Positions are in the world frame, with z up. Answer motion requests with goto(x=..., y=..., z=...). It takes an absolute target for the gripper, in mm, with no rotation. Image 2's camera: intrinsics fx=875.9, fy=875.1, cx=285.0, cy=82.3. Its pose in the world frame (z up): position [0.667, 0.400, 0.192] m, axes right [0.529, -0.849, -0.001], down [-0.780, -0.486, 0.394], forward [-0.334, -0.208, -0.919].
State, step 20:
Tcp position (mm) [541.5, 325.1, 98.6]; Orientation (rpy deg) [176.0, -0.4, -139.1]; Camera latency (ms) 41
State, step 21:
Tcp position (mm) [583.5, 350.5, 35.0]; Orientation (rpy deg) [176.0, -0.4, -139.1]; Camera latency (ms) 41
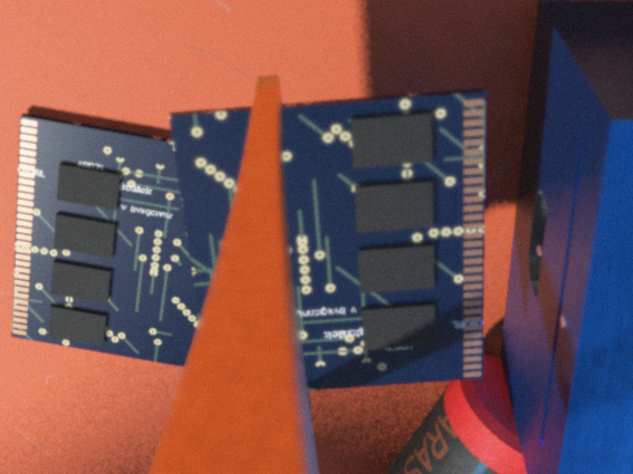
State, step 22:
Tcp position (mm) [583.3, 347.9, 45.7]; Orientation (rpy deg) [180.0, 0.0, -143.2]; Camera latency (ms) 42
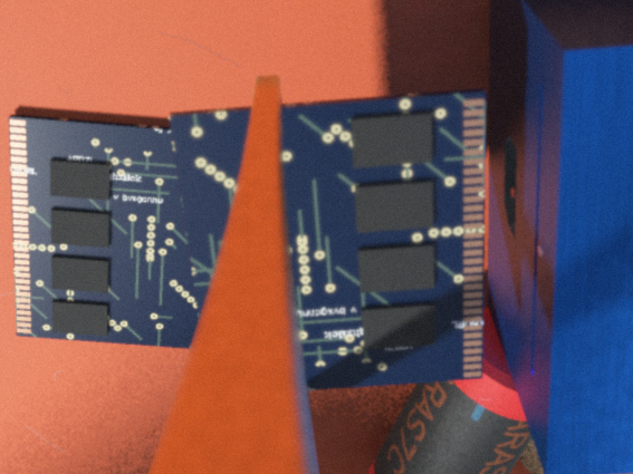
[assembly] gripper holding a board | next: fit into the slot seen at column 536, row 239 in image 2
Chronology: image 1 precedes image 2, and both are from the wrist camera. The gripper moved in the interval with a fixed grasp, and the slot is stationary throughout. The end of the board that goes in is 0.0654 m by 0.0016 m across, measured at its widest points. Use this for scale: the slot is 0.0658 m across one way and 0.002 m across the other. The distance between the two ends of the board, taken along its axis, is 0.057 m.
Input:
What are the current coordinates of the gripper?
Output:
[583.3, 347.9, 45.7]
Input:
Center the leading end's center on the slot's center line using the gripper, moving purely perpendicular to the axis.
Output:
goto(x=583.3, y=347.9, z=45.5)
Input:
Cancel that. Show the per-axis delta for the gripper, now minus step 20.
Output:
[41.8, 22.8, -52.9]
